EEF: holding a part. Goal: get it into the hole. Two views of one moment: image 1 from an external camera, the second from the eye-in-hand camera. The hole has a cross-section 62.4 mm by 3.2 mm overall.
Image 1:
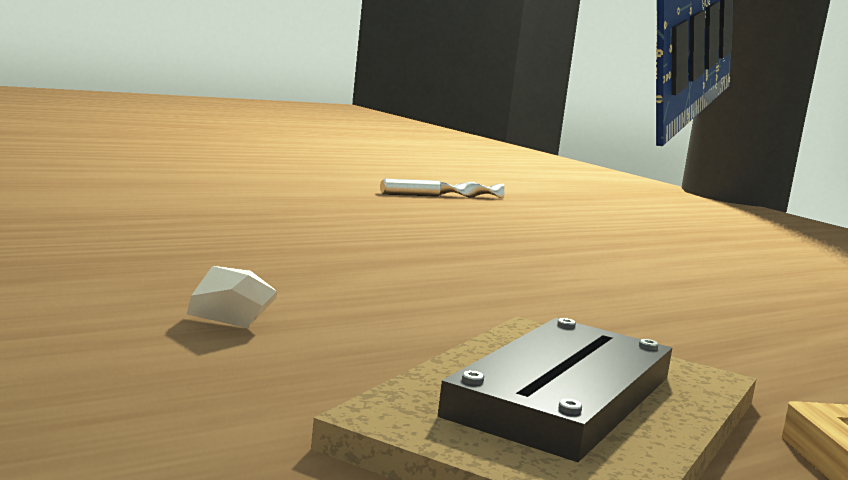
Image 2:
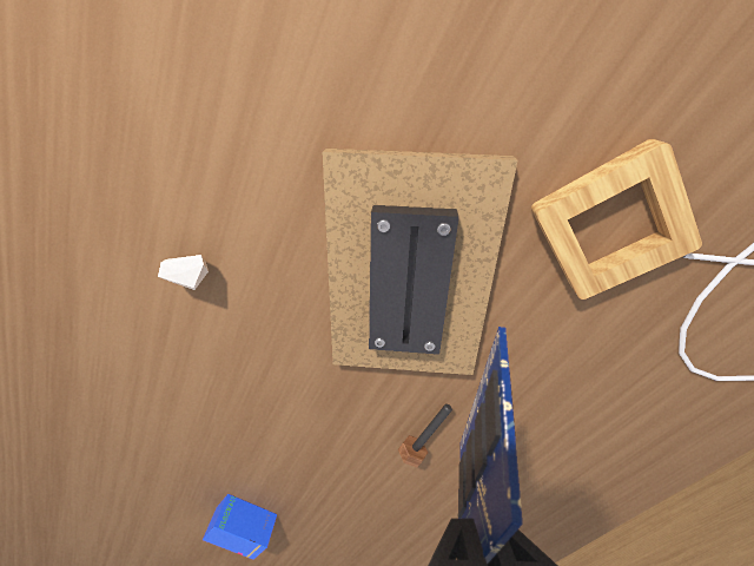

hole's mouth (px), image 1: (569, 362)
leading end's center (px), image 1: (696, 113)
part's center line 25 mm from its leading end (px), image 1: (698, 8)
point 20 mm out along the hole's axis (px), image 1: (580, 289)
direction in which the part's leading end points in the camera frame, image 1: [0.08, 0.93, 0.35]
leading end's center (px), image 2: (478, 395)
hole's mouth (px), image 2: (409, 290)
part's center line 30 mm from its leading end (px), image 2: (480, 511)
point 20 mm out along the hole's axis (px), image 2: (409, 316)
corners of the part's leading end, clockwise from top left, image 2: (497, 328), (504, 329), (465, 441), (460, 440)
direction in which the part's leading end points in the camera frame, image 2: [0.18, -0.67, 0.72]
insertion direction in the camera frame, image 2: [0.08, -0.51, 0.86]
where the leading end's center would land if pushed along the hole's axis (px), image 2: (455, 278)
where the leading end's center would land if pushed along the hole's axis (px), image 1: (651, 375)

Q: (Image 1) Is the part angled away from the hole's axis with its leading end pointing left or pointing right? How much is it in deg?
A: right, 9°

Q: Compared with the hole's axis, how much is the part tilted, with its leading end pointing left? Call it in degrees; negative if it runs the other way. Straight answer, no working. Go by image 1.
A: -9

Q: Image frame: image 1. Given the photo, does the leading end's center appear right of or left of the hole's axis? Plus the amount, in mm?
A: right, 21.1 mm

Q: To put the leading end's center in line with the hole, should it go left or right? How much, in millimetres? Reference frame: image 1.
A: left, 21.1 mm

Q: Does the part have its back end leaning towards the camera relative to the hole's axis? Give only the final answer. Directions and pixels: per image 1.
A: yes
